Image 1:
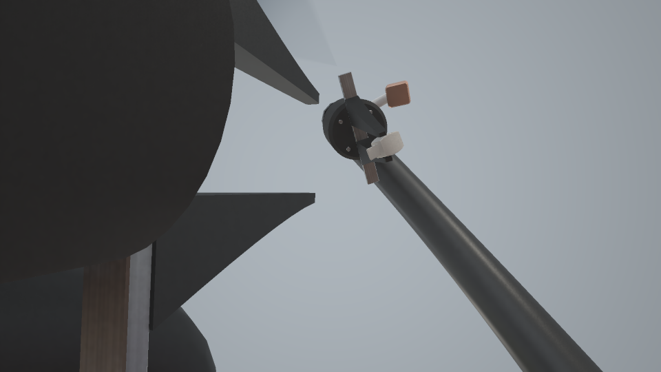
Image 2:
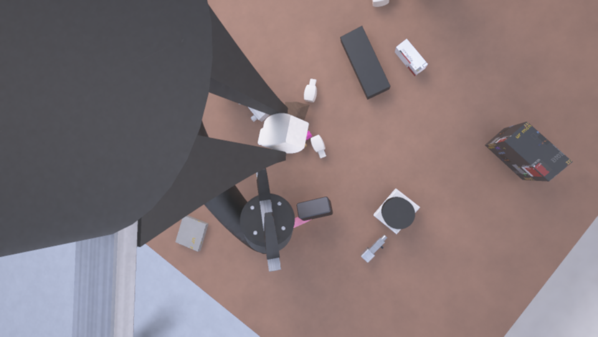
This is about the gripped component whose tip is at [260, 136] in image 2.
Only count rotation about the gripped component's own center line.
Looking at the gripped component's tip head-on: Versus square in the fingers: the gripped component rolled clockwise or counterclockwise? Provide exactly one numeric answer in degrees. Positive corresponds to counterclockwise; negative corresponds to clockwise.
11
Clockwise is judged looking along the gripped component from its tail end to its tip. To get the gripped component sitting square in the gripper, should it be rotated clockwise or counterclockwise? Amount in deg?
11° counterclockwise
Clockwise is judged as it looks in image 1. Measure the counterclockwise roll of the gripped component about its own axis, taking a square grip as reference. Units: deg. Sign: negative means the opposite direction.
11
